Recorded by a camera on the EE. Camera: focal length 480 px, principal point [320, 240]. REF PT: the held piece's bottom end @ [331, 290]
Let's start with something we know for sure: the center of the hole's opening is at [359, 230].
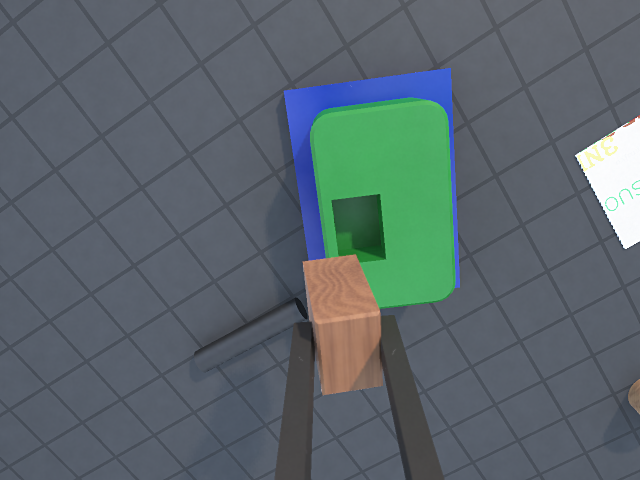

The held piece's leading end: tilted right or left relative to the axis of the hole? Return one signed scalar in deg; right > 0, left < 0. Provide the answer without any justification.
-7
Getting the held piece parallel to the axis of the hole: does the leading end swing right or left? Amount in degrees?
Right, 7 degrees
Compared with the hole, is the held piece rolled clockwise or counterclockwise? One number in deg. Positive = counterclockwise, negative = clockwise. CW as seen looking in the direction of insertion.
-2
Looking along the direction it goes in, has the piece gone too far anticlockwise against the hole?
No
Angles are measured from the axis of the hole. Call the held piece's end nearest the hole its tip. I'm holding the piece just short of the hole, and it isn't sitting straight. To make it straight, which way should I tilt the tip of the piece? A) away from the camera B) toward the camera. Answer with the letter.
A
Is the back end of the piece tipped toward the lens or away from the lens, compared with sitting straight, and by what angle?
Away from the lens, 7°
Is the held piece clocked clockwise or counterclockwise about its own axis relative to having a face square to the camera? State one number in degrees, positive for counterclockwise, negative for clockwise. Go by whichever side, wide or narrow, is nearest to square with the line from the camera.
-9
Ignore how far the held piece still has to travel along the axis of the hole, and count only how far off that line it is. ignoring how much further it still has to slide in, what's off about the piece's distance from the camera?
it's too far
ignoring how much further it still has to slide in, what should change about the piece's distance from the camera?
make it closer
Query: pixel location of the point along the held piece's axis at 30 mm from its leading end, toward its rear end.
[347, 344]
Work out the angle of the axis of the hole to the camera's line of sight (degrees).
18 degrees
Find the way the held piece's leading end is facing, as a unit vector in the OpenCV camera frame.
[-0.12, -0.42, 0.90]
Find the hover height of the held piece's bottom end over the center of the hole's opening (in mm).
30 mm
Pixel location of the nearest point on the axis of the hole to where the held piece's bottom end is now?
[365, 256]
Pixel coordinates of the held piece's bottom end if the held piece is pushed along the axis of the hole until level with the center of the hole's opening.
[330, 259]
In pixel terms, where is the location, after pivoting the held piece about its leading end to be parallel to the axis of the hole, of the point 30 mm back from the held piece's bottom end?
[333, 335]
